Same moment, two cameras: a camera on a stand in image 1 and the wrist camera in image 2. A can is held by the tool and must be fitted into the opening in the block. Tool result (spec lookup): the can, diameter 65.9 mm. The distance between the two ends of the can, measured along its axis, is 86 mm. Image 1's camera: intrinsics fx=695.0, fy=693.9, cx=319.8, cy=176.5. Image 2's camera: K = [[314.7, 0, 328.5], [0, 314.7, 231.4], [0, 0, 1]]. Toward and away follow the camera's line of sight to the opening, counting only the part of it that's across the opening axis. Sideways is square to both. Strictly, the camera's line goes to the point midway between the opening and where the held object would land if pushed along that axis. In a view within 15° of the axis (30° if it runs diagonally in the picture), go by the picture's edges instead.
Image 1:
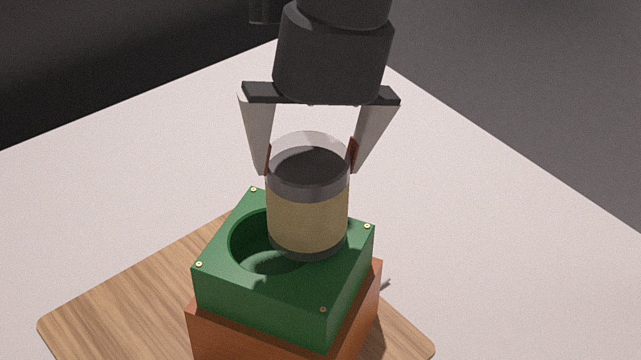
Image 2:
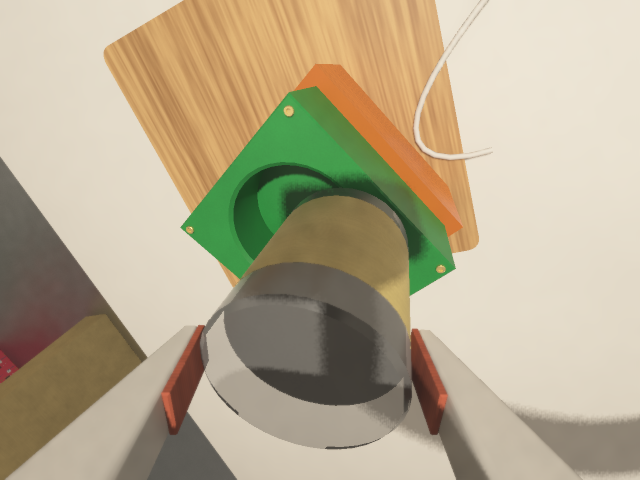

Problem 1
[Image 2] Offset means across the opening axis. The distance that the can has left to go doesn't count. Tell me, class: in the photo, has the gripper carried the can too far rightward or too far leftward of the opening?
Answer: It has carried it too far rightward.
